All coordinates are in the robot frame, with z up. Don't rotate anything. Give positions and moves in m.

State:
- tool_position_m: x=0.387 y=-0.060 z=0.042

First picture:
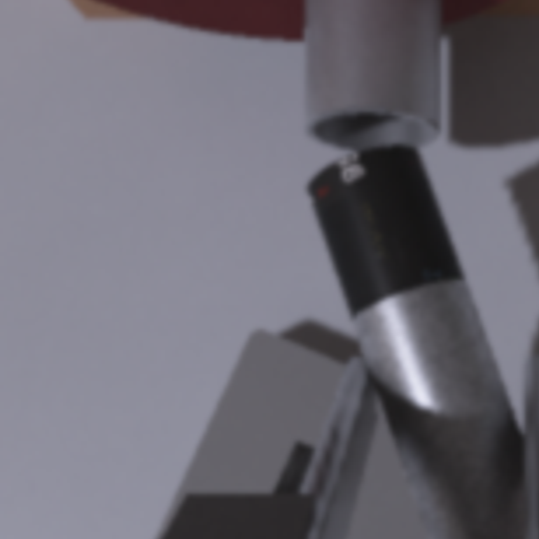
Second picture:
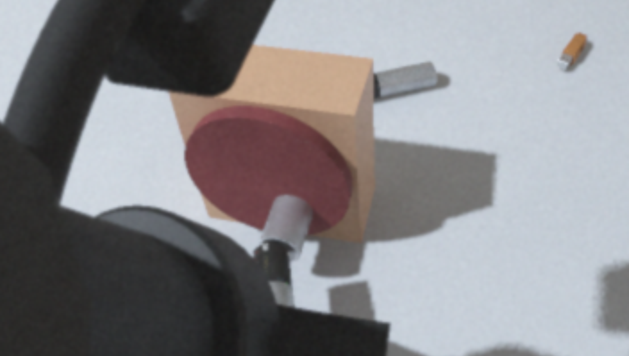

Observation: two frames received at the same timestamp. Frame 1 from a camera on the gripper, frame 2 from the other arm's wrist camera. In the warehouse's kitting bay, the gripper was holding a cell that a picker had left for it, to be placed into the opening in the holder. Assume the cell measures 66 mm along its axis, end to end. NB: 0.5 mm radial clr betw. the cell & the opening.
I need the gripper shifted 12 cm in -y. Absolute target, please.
x=0.387 y=-0.180 z=0.042
